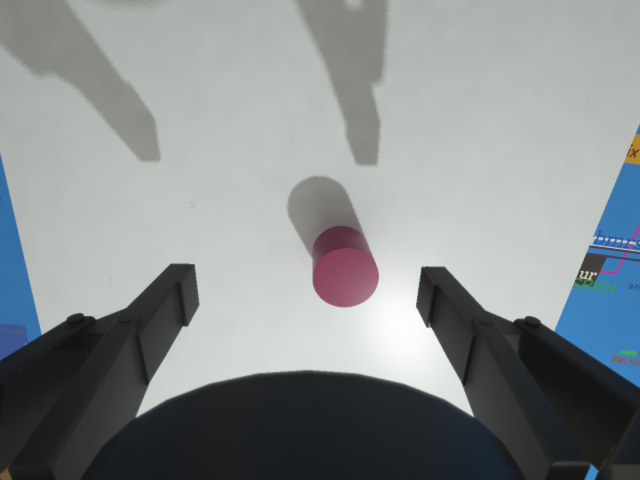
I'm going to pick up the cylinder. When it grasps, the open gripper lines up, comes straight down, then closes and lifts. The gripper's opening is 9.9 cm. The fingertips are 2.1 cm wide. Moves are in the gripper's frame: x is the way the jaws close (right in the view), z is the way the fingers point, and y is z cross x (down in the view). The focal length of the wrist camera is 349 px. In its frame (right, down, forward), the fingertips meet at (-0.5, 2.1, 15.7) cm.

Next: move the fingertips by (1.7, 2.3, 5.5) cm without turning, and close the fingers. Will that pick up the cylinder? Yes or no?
Yes
